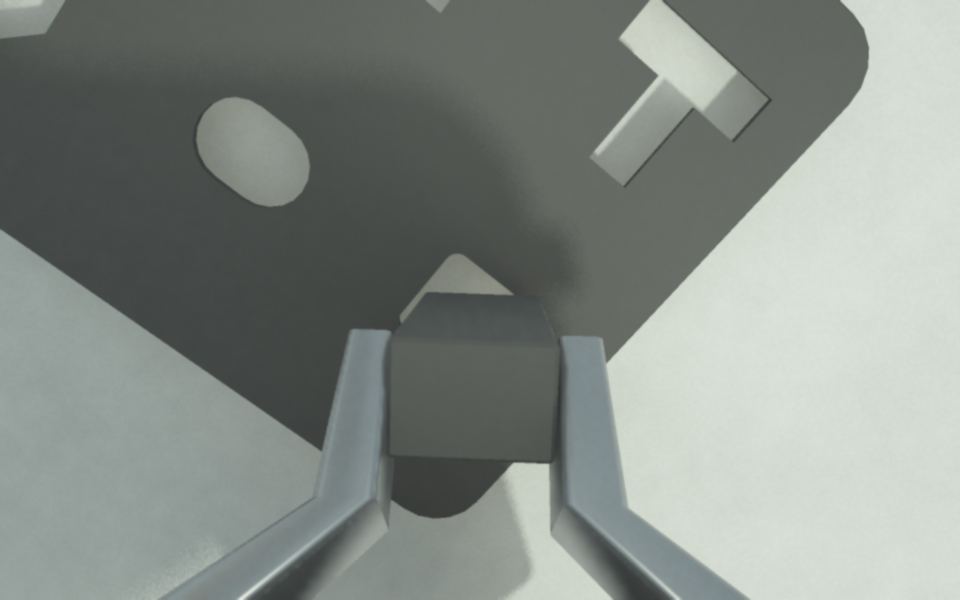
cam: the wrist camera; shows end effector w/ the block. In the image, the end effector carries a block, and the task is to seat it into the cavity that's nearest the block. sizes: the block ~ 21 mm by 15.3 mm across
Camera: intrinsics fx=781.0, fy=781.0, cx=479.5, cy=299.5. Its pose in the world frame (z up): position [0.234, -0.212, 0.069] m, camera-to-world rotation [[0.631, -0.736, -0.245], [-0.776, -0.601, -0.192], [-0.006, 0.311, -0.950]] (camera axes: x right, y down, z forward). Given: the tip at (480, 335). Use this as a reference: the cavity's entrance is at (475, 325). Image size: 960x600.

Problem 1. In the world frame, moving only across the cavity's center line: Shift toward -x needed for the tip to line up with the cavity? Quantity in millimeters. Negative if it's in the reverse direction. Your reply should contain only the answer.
0.3
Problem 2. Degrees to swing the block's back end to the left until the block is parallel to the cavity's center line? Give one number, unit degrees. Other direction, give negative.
-1
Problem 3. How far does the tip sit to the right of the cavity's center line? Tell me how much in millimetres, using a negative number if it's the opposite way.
1.1
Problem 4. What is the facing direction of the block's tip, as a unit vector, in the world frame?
[-0.13, -0.13, -0.98]
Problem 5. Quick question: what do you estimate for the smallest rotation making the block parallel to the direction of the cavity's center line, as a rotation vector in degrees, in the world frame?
[8, -8, 0]
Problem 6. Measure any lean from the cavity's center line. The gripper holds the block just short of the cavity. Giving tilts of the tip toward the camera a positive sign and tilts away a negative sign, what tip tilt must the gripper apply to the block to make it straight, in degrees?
+11°
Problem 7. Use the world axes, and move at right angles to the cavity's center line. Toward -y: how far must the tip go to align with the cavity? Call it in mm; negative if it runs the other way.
-1.2
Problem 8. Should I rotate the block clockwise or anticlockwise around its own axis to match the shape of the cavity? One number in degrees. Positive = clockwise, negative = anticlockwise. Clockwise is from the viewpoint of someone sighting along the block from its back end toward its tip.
37
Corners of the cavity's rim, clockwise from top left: (455, 248), (556, 328), (493, 397), (393, 323)
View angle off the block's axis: 10°
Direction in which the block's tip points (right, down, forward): [0.02, -0.13, 0.99]
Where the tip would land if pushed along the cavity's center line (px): (480, 328)
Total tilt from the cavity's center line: 11°
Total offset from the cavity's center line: 1.2 mm
